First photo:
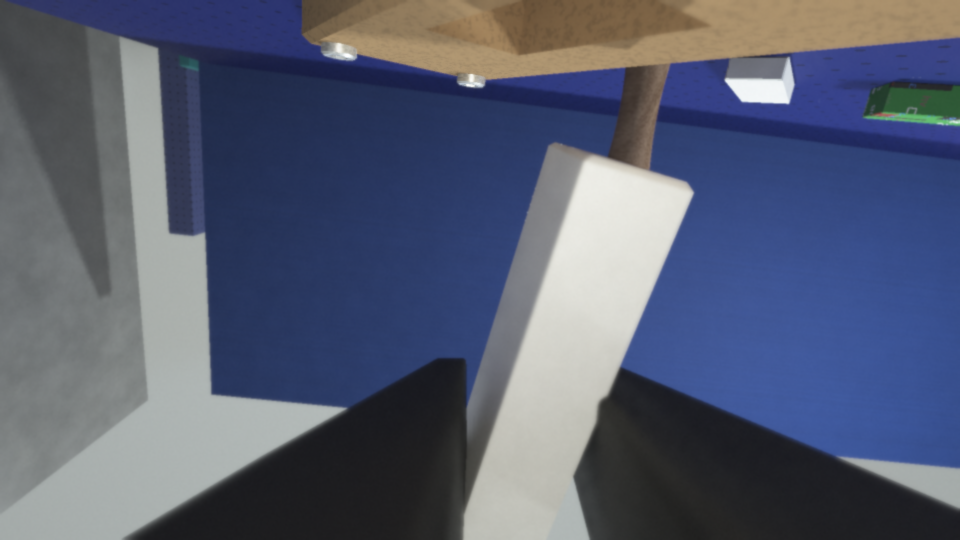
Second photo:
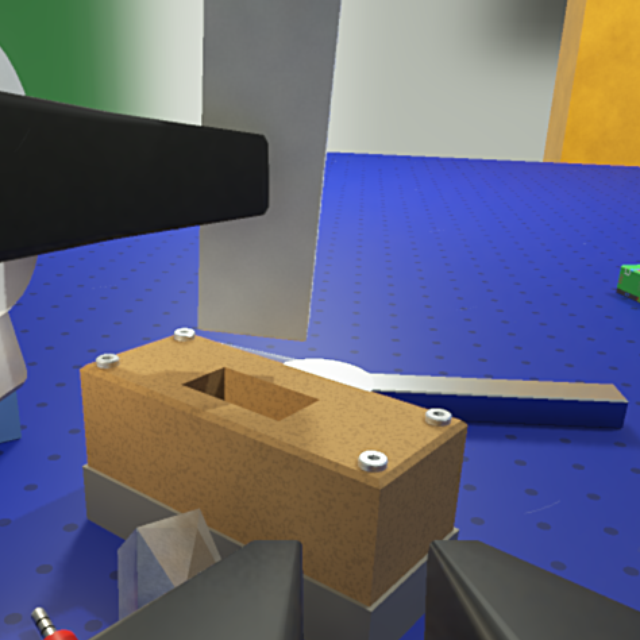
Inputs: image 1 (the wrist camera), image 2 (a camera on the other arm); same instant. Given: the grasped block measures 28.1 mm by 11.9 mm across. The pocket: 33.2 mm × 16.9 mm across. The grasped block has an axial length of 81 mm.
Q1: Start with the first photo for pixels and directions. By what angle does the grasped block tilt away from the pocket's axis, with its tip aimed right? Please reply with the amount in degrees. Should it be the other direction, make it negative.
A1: 9
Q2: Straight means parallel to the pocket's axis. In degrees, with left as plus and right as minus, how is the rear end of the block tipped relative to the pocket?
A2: +9°
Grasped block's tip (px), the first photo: (607, 158)
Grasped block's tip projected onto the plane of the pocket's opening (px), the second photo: (253, 376)
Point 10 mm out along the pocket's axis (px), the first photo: (535, 113)
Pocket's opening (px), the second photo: (249, 392)
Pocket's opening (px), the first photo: (547, 28)
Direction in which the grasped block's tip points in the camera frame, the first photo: [0.27, -0.91, -0.31]
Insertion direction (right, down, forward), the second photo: [-0.04, 0.92, 0.40]
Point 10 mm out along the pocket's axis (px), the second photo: (250, 356)
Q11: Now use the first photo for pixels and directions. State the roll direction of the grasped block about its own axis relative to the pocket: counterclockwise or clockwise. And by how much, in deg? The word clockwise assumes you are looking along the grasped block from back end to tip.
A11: 34° counterclockwise
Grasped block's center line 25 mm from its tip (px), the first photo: (548, 324)
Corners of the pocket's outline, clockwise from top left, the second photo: (180, 384), (224, 366), (320, 399), (278, 421)
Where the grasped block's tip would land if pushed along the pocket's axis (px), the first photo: (629, 38)
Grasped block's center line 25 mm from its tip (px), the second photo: (260, 237)
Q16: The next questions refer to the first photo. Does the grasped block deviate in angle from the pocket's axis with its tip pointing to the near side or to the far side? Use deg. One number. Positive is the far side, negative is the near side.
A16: -2
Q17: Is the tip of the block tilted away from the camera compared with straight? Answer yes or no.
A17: no
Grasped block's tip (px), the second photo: (254, 326)
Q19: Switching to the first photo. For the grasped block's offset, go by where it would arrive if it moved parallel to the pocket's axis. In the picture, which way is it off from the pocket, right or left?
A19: right
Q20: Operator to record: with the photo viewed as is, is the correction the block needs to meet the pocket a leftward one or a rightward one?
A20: Leftward
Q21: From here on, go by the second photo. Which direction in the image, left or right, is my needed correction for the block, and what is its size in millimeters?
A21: Left, 1.1 mm
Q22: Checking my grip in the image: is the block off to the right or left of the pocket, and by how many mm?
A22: Right, 1.1 mm
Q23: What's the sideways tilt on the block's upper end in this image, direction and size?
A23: Right, 2°
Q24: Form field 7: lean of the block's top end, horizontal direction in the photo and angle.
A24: Right, 2°
